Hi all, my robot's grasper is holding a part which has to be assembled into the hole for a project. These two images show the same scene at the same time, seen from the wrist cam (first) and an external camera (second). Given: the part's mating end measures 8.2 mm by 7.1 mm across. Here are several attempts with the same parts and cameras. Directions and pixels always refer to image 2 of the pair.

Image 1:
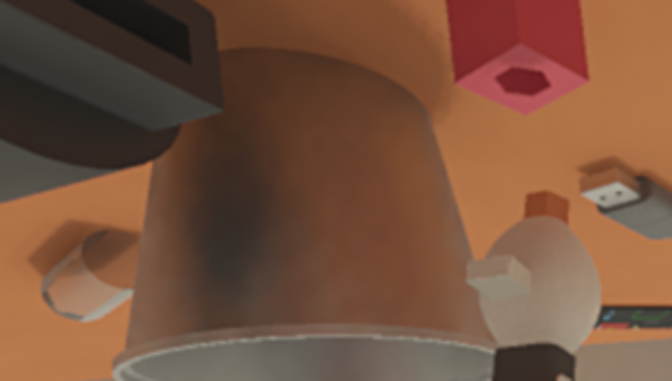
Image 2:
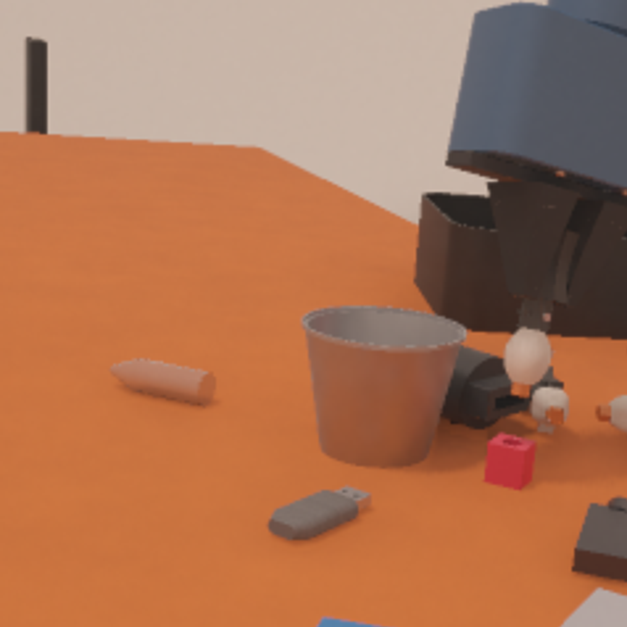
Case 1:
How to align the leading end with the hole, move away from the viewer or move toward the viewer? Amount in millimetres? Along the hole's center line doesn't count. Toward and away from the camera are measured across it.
away, 1.6 mm
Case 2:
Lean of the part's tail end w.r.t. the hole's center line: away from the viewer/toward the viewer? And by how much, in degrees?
away, 13 degrees
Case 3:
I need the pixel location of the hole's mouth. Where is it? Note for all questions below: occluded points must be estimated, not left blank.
[512, 441]
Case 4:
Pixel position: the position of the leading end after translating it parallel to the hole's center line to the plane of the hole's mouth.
[514, 443]

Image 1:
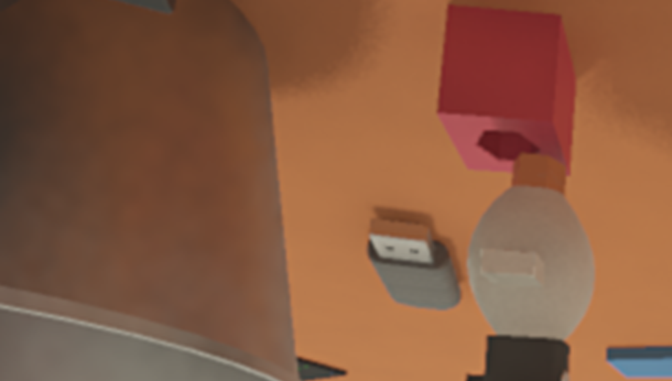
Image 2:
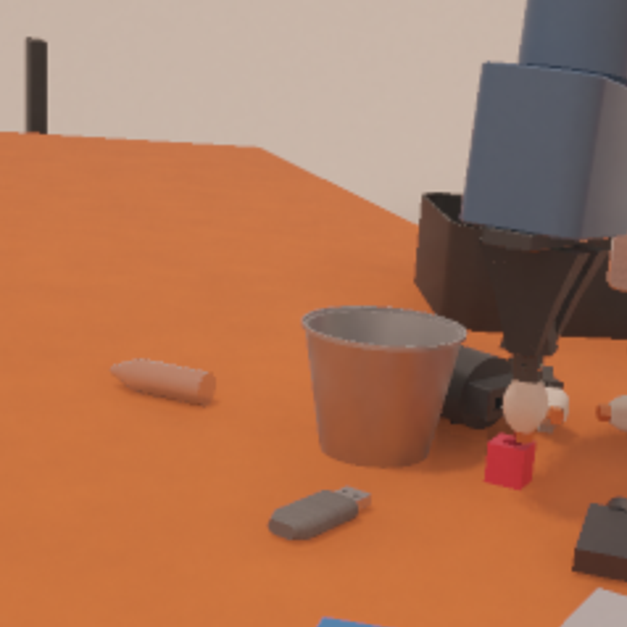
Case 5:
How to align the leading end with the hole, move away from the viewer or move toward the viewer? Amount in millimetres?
away, 1.9 mm
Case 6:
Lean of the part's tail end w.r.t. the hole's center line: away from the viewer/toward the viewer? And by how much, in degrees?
toward, 7 degrees
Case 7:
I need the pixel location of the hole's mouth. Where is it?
[512, 441]
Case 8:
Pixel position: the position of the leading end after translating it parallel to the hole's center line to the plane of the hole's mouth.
[523, 444]

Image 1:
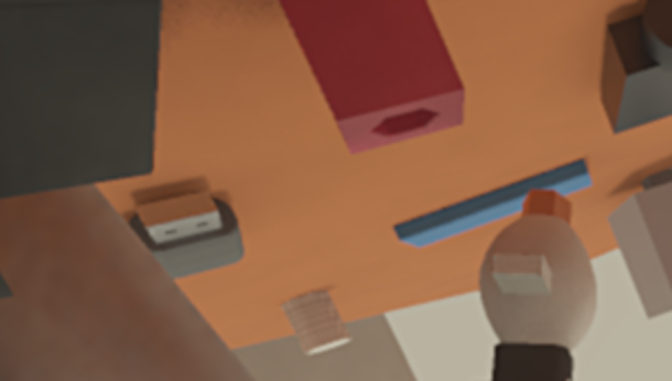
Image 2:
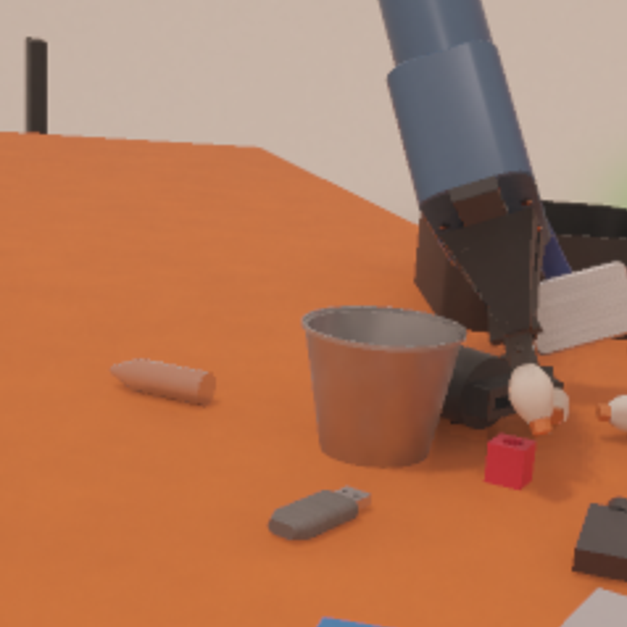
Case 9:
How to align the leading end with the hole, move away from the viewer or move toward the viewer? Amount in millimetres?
away, 20.9 mm
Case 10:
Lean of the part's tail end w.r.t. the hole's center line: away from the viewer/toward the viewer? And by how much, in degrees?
away, 28 degrees
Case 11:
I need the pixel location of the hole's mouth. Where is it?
[512, 441]
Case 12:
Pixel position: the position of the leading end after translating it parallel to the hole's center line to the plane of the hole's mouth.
[539, 462]

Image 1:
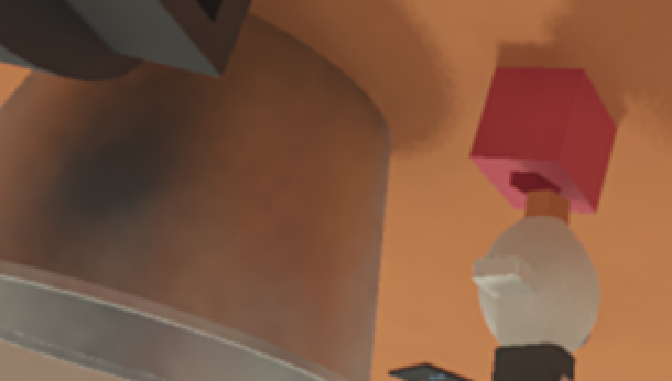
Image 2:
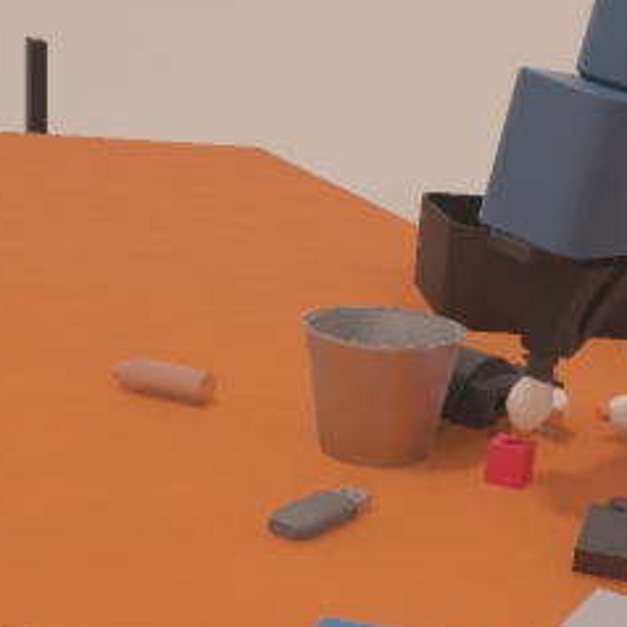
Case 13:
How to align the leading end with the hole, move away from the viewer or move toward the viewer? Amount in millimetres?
away, 1.1 mm
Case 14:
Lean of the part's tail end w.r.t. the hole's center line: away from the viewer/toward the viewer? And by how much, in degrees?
toward, 3 degrees
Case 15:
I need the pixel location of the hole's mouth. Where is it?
[512, 441]
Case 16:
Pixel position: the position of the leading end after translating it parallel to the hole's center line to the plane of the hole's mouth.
[519, 443]

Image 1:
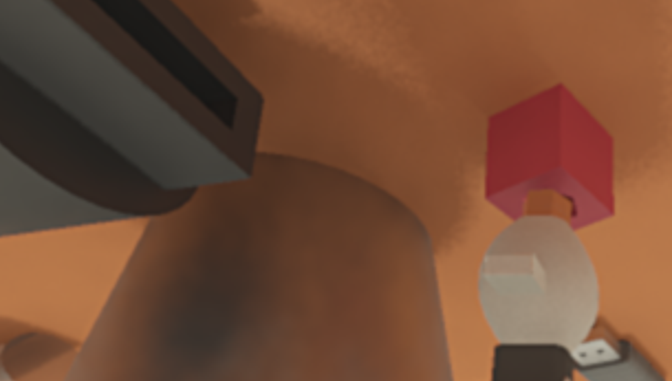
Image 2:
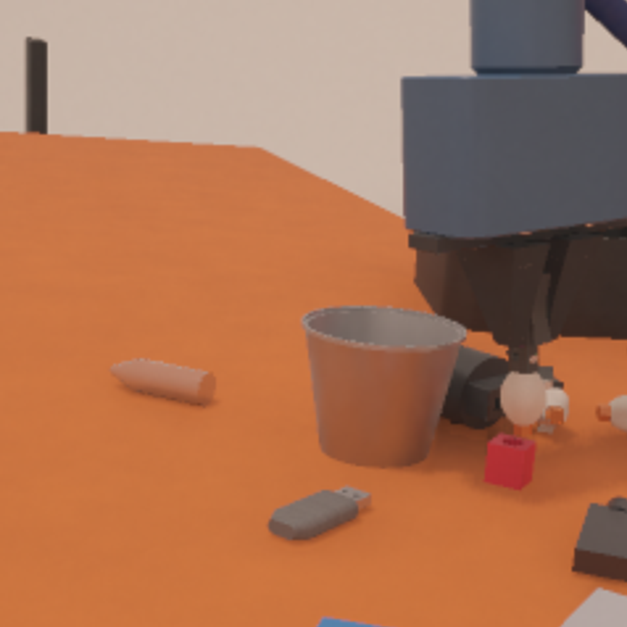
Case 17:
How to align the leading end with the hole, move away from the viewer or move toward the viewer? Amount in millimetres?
toward, 3.3 mm
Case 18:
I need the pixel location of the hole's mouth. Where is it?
[512, 441]
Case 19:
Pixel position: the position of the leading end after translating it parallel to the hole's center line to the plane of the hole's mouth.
[522, 440]
